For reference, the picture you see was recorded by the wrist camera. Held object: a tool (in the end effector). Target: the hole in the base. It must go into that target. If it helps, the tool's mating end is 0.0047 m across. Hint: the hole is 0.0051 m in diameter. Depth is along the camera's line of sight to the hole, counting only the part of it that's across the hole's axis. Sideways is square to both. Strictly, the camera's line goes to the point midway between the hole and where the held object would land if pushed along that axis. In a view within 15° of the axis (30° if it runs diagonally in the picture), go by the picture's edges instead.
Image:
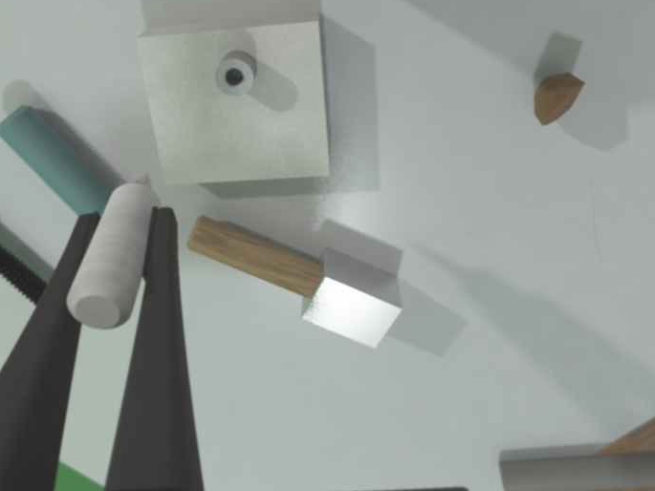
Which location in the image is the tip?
(147, 173)
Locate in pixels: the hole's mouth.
(234, 77)
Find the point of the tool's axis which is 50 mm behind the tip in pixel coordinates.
(99, 306)
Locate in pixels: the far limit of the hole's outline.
(230, 85)
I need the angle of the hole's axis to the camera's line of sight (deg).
19°
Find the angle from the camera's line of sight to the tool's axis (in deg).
32°
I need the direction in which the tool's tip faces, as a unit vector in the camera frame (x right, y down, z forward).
[0.02, -0.49, 0.87]
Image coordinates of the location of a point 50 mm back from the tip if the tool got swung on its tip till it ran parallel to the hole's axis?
(74, 291)
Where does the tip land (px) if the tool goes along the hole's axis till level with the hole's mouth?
(176, 126)
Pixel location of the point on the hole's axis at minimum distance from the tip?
(214, 118)
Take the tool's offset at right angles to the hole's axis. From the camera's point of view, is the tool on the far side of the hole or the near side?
The far side
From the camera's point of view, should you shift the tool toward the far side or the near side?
The near side
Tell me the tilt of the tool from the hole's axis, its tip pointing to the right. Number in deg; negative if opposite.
-6
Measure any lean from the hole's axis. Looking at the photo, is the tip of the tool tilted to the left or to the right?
To the left.
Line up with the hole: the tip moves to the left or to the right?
right
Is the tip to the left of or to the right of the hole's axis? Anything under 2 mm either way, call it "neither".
left
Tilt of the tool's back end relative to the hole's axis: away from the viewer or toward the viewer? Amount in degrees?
away, 1°
